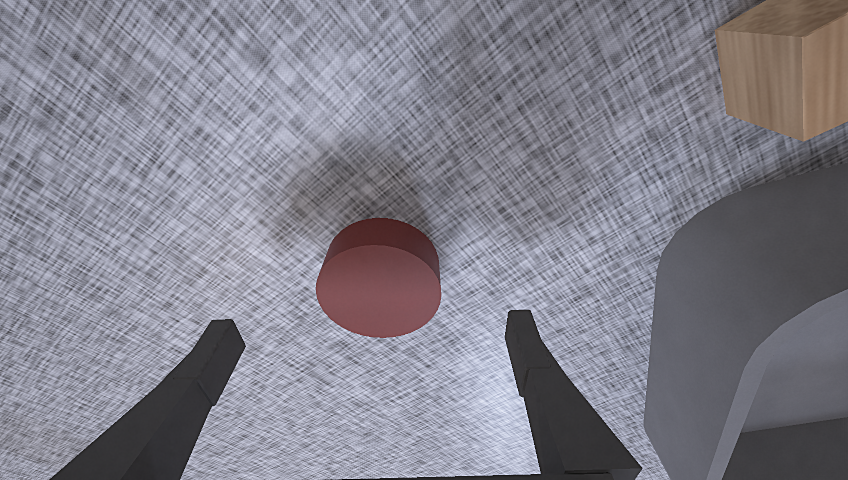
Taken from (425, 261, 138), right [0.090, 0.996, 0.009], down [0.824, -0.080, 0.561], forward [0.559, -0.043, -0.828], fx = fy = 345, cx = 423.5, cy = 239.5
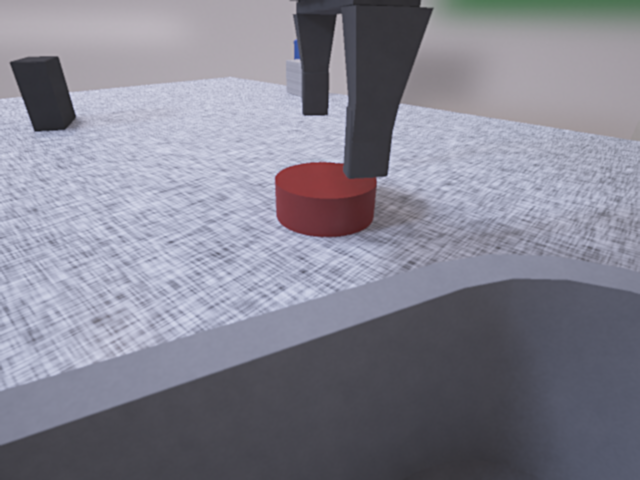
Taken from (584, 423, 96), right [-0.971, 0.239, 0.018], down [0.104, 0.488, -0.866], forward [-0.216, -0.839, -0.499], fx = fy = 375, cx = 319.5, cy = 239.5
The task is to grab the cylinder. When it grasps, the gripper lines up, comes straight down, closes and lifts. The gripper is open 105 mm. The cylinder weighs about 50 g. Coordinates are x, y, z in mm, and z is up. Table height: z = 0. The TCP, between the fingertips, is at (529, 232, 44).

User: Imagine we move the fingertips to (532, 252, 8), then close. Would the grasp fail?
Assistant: No
